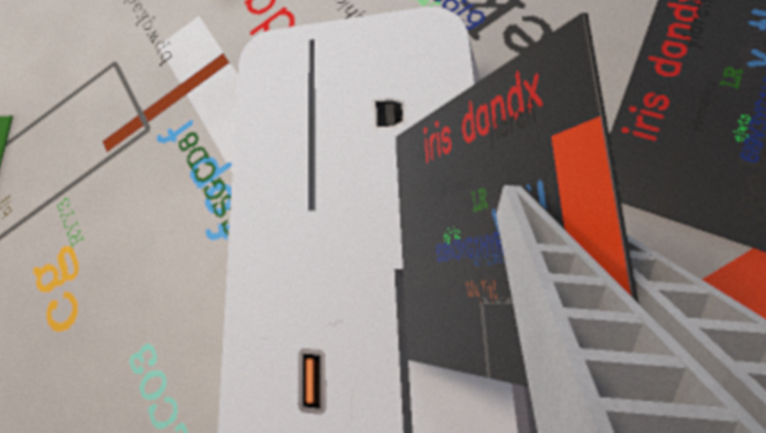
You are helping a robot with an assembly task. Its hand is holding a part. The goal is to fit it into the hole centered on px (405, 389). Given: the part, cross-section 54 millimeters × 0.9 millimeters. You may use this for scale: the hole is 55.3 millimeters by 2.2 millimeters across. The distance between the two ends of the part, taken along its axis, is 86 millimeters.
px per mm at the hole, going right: 4.3
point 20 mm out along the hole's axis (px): (386, 381)
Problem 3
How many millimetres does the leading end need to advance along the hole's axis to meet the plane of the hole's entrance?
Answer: Unclear from nearly end-on: probably 0 to 14 mm. A look from the side would settle it.
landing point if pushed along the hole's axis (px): (406, 247)
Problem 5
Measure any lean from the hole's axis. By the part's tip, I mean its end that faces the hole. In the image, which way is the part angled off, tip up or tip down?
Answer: Tip up
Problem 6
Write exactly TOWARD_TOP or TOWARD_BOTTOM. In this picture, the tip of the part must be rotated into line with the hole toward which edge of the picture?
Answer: TOWARD_BOTTOM
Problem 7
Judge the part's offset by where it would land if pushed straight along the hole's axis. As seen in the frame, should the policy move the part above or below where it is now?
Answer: Below
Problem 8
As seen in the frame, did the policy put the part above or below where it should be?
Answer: Above
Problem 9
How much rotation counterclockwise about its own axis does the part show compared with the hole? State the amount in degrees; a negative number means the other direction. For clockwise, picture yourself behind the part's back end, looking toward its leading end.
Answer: 0.4
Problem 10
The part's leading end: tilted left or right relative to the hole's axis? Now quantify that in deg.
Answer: left, 28.1 degrees
